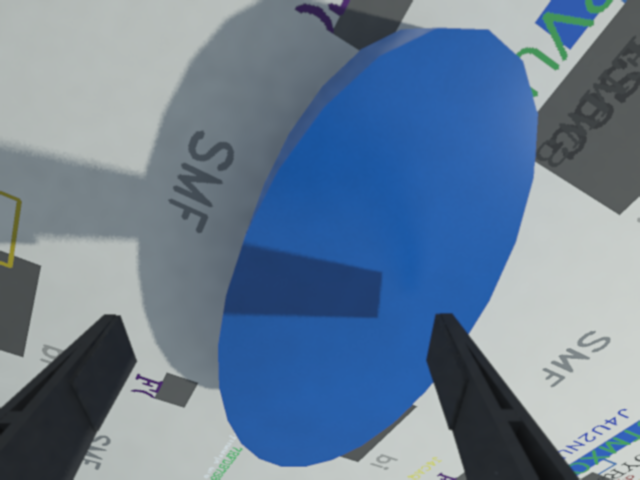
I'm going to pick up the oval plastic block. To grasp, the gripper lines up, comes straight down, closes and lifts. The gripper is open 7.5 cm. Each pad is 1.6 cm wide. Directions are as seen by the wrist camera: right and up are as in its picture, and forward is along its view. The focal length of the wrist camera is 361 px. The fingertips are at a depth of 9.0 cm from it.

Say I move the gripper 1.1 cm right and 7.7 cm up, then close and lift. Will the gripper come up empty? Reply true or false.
true

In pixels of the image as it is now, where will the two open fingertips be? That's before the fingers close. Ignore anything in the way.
(172, 31) and (472, 30)

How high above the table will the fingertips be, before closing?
1.2 cm

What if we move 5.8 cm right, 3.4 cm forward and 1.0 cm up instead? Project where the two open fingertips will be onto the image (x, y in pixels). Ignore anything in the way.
(351, 283) and (569, 282)

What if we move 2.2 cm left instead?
(42, 338) and (342, 337)

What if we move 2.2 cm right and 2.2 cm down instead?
(216, 426) and (516, 424)

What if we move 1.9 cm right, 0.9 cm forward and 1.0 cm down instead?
(214, 367) and (486, 366)
